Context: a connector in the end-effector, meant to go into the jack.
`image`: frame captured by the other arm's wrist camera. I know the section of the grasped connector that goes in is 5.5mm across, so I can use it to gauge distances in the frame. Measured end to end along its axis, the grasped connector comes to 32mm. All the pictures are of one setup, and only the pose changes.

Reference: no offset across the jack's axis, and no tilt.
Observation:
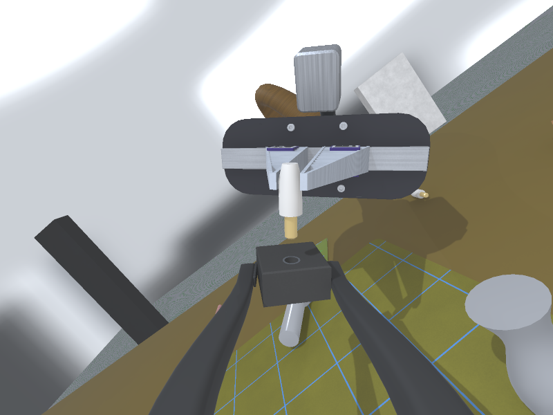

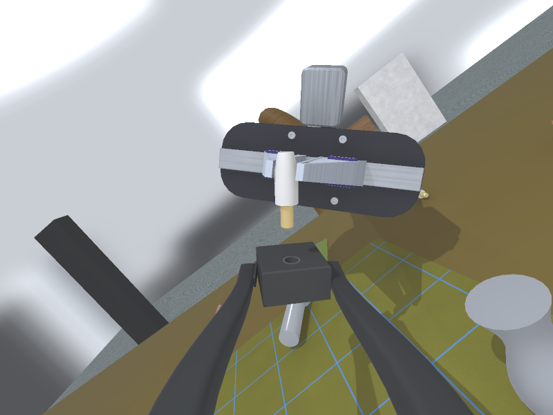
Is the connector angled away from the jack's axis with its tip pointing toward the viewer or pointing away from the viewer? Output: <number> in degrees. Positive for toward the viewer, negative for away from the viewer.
0
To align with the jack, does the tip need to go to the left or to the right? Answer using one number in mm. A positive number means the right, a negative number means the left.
1.6
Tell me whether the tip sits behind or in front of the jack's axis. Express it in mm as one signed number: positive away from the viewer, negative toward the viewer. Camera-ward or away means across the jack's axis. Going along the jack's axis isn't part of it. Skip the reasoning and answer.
0.4
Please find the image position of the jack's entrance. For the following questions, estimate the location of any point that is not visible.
x=291, y=260

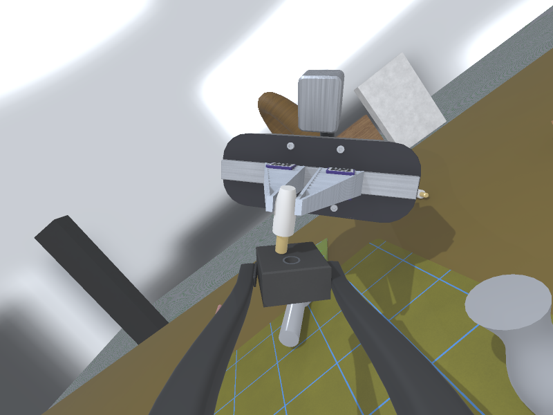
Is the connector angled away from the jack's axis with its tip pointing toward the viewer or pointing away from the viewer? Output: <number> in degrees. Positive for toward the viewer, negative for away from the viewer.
-8
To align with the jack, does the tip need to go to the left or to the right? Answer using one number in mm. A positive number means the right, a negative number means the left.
4.7
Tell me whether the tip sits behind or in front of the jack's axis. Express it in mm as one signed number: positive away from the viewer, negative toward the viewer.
7.5
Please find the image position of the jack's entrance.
x=291, y=260

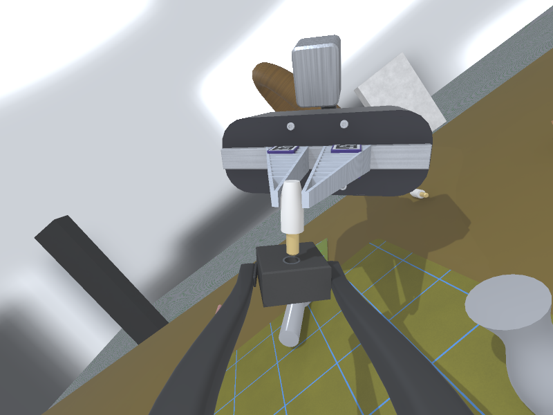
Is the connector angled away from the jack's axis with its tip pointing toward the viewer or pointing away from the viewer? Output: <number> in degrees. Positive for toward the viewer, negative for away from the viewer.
0
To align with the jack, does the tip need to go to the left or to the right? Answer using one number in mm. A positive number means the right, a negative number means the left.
-0.6
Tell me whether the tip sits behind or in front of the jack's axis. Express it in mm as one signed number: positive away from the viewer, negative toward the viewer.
-1.0
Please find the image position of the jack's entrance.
x=291, y=260
